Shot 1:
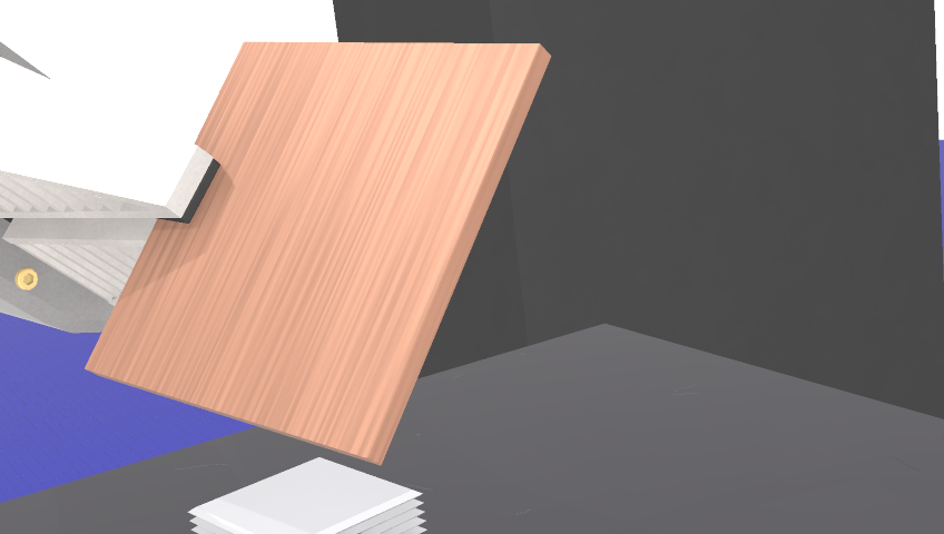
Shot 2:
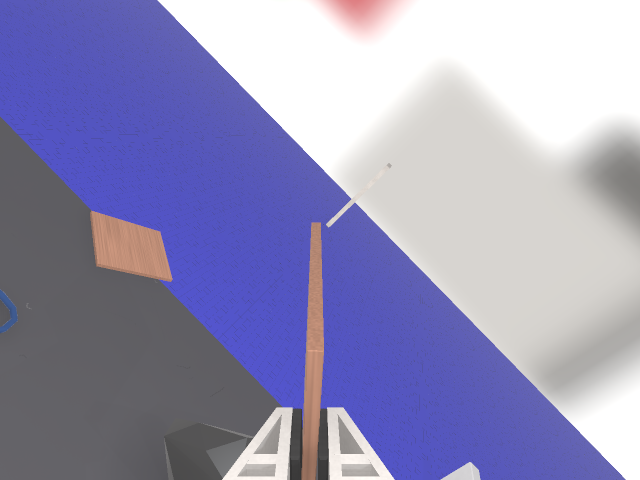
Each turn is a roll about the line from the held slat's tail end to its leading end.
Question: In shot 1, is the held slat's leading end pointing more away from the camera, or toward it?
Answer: Toward
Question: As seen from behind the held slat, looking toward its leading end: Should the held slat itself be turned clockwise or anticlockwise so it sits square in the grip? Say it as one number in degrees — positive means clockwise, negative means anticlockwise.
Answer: -3
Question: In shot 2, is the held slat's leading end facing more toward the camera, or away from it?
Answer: Away
